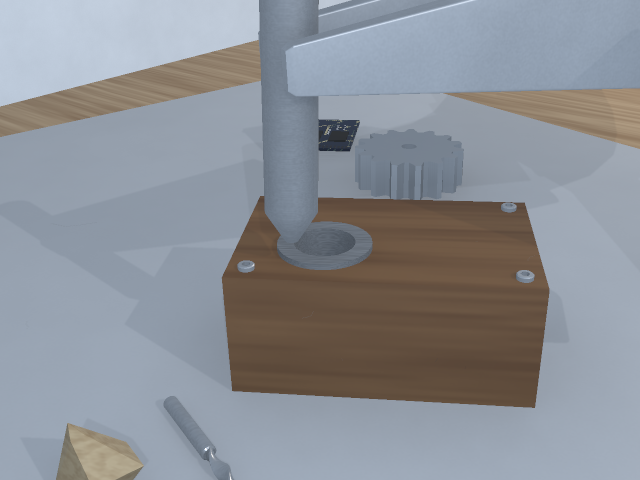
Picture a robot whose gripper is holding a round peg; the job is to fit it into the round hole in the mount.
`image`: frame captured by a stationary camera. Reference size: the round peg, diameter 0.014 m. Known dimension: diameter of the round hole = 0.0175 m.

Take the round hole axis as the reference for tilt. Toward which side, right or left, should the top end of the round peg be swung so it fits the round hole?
left
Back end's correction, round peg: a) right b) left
b
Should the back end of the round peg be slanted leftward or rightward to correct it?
It should be slanted leftward.
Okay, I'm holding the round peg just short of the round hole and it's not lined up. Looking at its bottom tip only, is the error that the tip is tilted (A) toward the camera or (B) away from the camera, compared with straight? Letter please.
A
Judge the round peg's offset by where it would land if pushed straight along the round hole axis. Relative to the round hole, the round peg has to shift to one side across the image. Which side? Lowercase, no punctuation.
right
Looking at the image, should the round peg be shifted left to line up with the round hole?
No
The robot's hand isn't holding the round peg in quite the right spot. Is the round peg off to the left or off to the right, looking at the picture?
It's off to the left.
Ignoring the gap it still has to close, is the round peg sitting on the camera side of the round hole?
Yes
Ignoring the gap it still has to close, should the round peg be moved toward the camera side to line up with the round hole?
No
